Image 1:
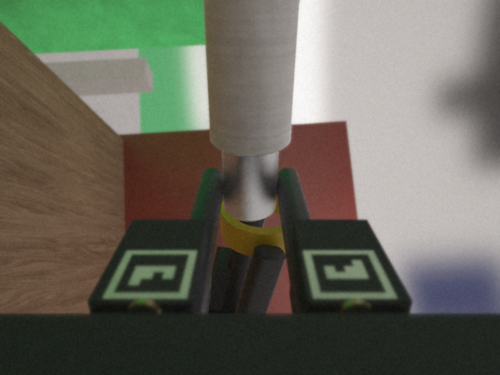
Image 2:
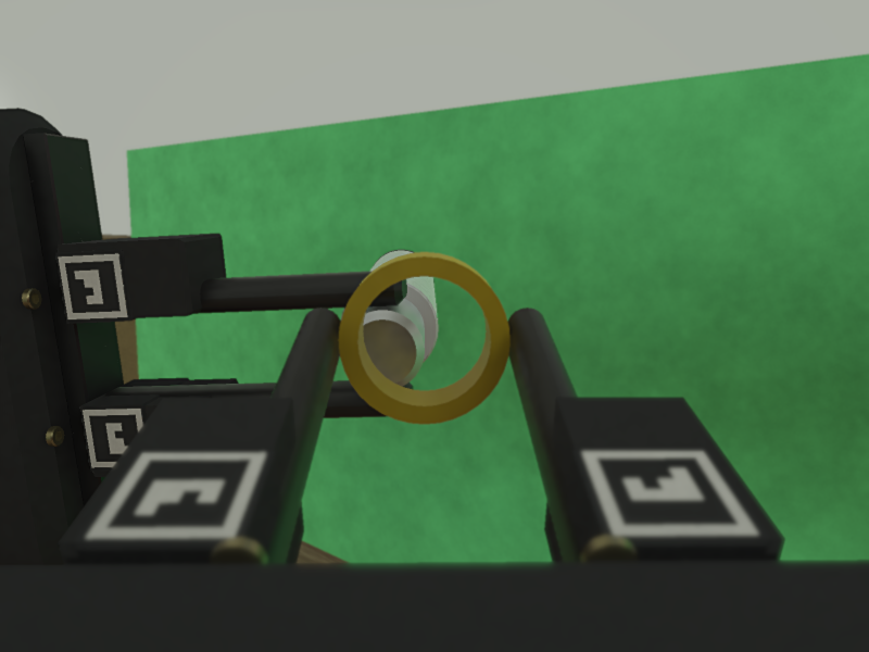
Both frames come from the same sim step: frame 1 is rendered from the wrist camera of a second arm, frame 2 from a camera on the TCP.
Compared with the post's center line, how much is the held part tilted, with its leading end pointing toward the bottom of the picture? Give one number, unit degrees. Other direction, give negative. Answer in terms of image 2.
0
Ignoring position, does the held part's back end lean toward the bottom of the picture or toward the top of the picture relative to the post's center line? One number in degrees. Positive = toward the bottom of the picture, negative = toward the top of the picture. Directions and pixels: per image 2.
0
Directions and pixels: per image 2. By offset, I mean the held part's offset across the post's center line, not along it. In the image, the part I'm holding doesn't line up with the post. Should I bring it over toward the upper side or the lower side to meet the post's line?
lower
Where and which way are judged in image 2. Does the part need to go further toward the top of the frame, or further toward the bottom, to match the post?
Further toward the bottom
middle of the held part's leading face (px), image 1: [263, 207]
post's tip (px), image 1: [249, 209]
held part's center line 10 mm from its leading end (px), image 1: [263, 226]
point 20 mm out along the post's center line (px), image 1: [249, 249]
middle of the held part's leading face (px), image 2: [424, 331]
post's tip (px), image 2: [382, 352]
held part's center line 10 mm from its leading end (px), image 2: [424, 341]
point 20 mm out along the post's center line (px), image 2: [376, 375]
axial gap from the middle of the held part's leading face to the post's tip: 6.0 mm
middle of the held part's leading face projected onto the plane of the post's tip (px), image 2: [424, 326]
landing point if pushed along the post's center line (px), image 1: [264, 195]
